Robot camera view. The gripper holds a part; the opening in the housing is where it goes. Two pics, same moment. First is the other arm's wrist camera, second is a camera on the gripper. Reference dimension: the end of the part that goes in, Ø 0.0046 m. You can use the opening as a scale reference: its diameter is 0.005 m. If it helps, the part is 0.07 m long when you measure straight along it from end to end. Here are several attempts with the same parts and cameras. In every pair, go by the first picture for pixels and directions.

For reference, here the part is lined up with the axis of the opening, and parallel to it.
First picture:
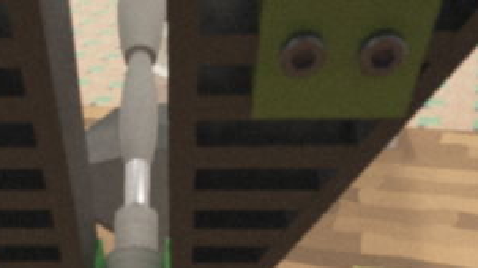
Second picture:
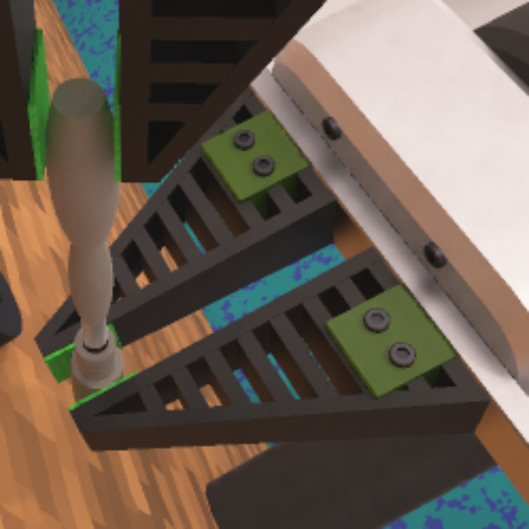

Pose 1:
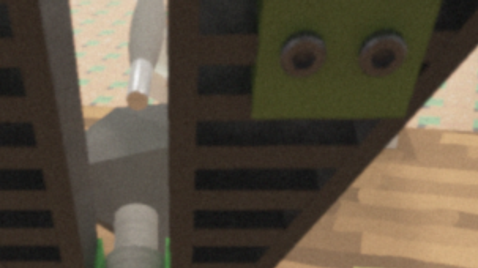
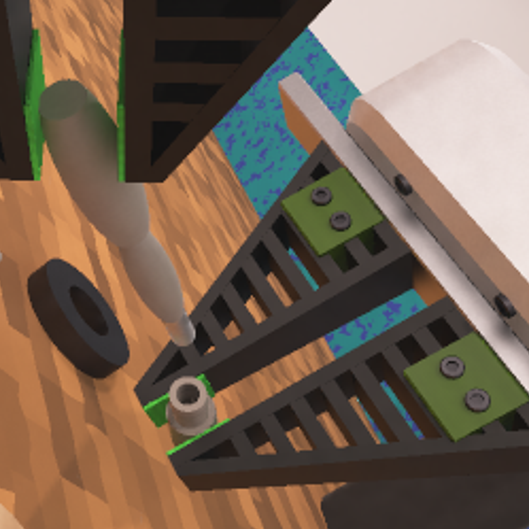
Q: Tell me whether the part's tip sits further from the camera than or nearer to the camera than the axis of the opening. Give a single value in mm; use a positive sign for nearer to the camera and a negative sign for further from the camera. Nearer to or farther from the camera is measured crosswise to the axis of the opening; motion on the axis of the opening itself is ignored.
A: 1.1

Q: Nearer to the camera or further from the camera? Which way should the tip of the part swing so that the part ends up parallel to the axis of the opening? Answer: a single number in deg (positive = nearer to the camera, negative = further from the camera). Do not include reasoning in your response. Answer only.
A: -7

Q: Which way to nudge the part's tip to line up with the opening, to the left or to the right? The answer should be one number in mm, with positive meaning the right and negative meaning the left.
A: 0.4

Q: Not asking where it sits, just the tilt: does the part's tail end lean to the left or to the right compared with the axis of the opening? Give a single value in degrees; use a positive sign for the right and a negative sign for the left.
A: 4
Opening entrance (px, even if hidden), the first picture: (136, 217)

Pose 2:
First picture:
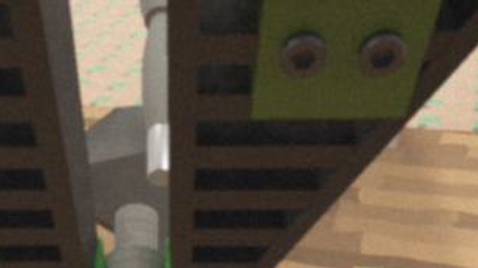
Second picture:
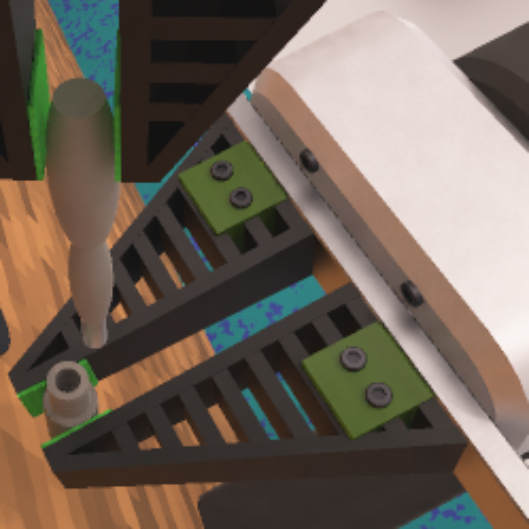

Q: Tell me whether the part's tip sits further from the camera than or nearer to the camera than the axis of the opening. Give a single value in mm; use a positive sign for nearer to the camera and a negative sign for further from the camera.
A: 8.1

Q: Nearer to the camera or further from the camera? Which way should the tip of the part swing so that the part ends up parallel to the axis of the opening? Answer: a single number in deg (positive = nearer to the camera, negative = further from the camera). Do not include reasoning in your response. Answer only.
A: 0

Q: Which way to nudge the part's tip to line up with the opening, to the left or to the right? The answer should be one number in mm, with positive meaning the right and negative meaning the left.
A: -4.2

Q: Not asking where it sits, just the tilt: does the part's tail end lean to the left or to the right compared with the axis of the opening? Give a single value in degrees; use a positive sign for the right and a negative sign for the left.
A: 0
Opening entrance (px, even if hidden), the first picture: (136, 217)

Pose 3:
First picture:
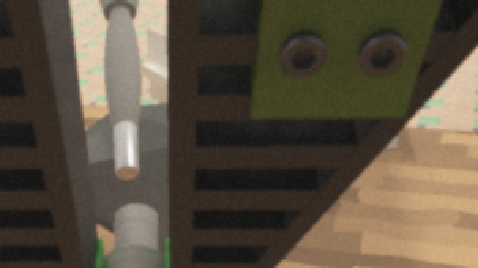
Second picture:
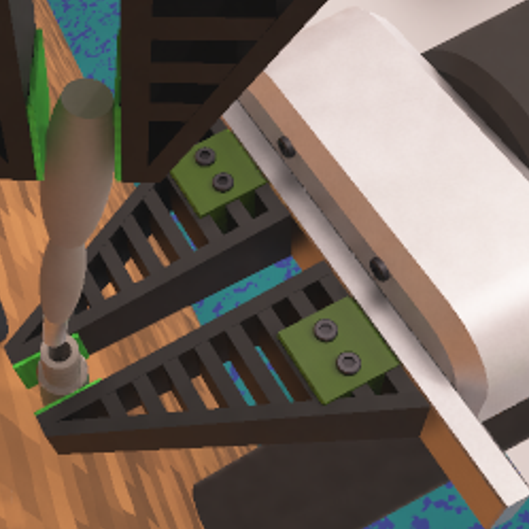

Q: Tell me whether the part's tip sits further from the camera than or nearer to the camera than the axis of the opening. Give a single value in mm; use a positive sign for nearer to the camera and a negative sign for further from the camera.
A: -1.5

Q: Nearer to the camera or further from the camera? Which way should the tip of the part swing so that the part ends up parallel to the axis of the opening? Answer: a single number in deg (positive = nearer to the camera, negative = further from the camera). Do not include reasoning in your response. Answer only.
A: 6

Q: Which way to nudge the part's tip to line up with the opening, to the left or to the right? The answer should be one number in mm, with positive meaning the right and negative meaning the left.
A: 1.9

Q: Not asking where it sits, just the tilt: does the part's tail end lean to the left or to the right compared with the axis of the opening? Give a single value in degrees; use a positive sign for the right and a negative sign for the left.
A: -4
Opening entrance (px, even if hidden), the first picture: (136, 217)
